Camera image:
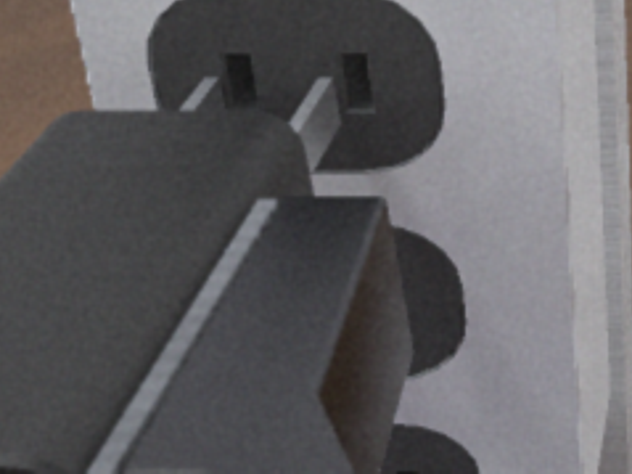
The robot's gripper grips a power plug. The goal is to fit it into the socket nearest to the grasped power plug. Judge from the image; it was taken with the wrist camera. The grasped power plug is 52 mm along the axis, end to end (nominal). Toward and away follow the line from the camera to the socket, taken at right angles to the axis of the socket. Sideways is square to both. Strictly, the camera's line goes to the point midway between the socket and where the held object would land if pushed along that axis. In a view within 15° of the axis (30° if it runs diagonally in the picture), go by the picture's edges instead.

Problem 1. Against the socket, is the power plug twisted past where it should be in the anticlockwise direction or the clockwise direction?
anticlockwise
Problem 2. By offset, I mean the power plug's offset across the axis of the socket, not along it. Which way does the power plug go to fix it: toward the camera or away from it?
Toward the camera, 2.7 mm.
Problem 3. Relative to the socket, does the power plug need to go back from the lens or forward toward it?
Forward toward the lens, 2.7 mm.
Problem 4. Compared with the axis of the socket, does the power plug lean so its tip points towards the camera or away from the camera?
Towards
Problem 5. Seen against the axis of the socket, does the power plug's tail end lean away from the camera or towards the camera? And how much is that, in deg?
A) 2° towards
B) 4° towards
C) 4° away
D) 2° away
D
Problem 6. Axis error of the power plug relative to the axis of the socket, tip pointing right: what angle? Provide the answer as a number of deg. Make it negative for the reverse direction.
2
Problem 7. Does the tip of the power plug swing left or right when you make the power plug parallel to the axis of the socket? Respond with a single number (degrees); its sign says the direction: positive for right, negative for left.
-2
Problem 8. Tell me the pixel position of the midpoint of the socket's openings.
(298, 84)
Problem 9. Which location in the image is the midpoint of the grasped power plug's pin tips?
(275, 98)
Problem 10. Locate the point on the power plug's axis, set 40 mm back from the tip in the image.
(45, 435)
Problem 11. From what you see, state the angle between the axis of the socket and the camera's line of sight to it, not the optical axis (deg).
43°
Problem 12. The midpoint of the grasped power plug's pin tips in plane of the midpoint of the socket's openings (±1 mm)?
Yes
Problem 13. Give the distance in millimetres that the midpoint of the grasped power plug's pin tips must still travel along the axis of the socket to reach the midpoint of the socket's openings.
0.5 mm
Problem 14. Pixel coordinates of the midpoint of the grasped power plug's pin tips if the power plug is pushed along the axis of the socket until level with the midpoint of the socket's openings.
(276, 95)
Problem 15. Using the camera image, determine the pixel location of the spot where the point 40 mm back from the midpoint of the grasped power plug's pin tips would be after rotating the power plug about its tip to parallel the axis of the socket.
(69, 435)
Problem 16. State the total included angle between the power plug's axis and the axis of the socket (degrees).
3°
